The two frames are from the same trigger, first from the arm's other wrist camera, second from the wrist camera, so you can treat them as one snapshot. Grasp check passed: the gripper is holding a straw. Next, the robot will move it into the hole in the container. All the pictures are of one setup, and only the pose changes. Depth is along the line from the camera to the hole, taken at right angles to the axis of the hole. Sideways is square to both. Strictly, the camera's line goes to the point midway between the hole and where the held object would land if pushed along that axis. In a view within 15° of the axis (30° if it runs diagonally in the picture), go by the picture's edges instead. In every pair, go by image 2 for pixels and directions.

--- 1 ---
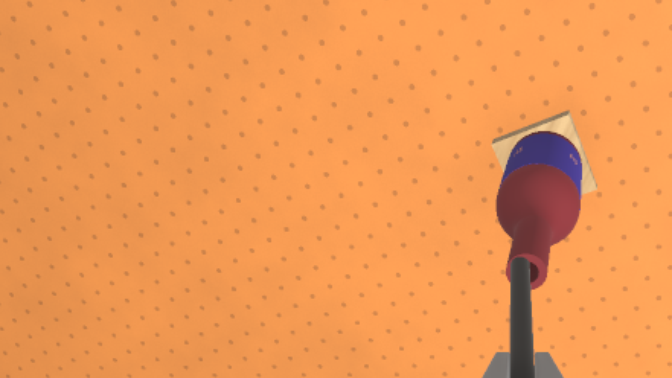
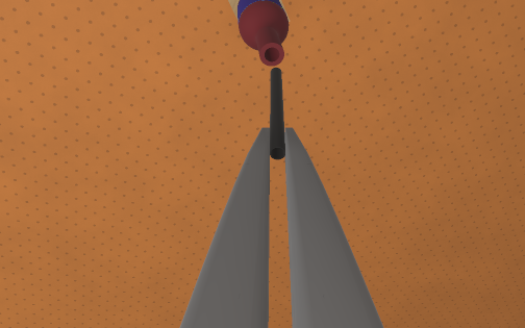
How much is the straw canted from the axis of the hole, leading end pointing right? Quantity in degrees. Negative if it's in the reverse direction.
6
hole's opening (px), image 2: (271, 54)
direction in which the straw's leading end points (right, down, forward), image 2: [0.00, -0.46, 0.89]

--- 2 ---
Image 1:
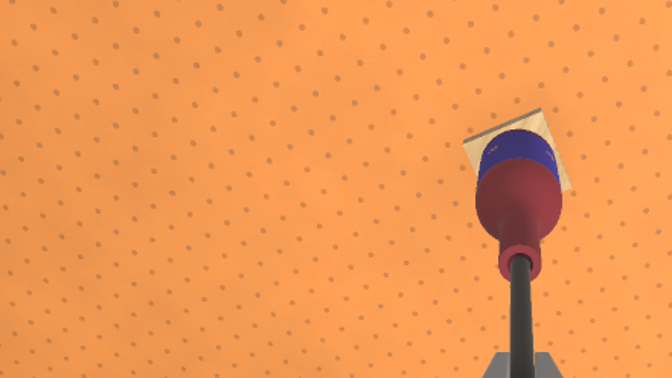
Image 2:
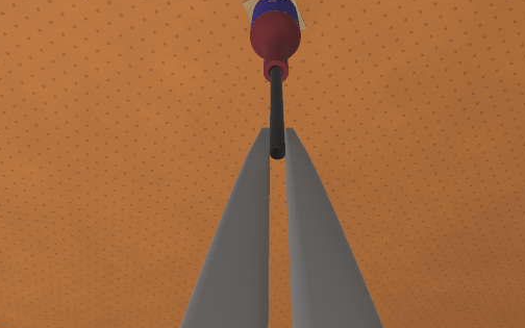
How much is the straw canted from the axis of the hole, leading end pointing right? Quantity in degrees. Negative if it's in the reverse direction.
0
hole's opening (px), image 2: (276, 72)
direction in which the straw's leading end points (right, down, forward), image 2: [0.00, -0.46, 0.89]

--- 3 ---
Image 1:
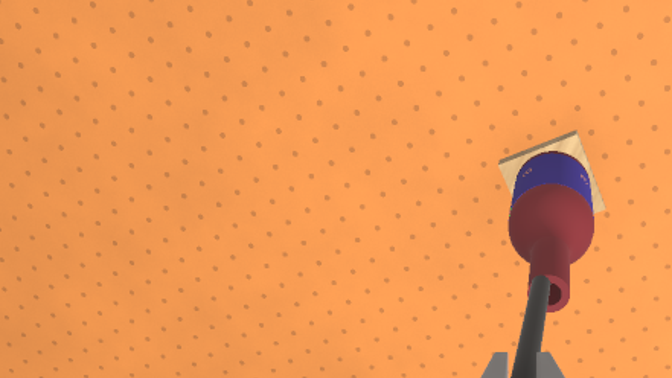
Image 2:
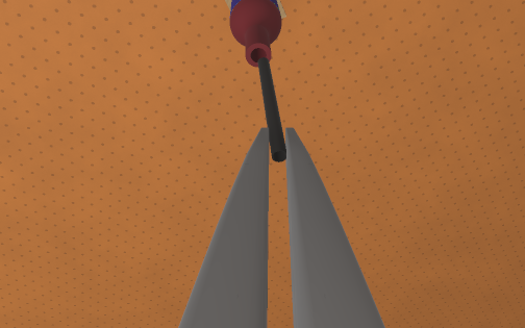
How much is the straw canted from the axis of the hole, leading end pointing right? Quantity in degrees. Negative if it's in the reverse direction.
-2
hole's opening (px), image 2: (258, 55)
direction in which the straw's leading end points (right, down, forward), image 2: [-0.10, -0.55, 0.83]

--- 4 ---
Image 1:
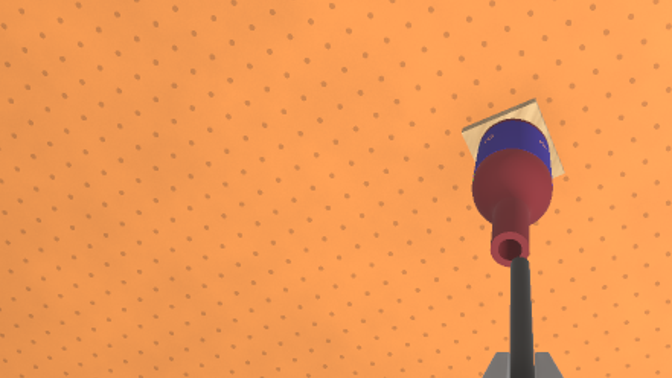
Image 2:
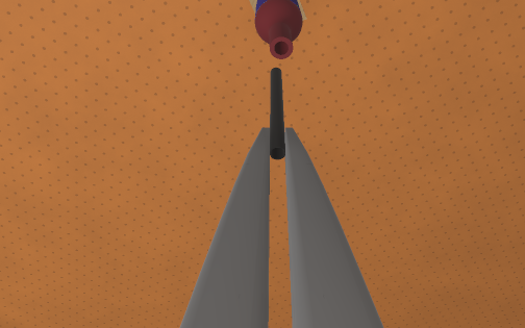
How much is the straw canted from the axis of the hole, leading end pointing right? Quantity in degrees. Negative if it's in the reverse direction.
1
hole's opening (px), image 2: (281, 48)
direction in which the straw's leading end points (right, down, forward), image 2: [0.00, -0.46, 0.89]

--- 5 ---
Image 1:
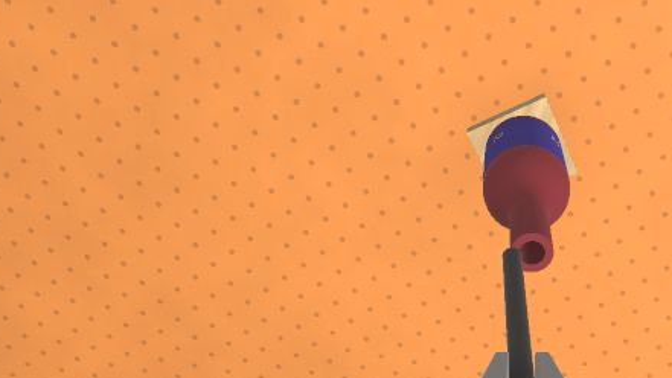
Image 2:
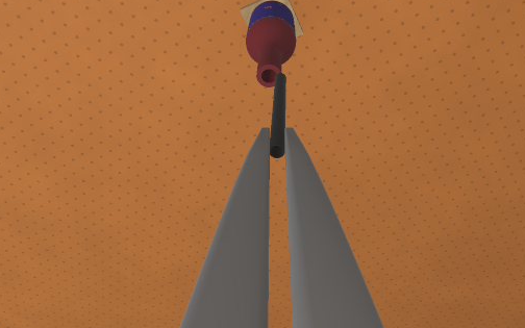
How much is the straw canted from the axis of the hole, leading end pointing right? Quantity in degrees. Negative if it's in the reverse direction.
1
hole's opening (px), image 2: (269, 76)
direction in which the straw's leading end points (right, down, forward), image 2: [0.04, -0.41, 0.91]

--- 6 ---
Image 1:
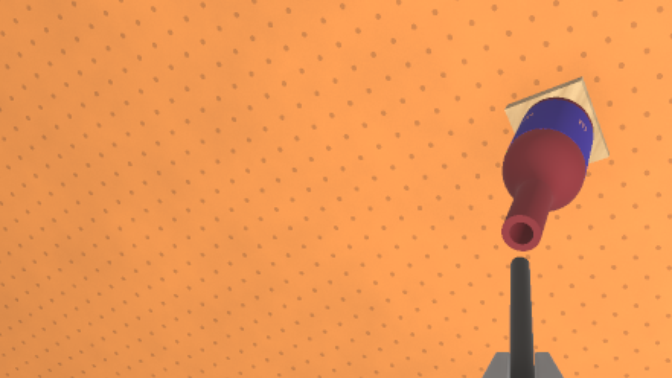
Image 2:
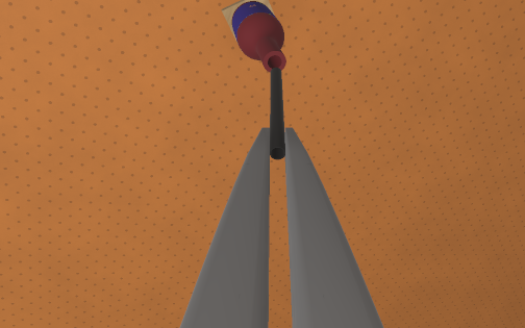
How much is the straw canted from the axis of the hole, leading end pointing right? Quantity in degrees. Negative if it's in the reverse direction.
11
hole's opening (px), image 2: (274, 62)
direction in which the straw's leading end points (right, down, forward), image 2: [0.00, -0.46, 0.89]
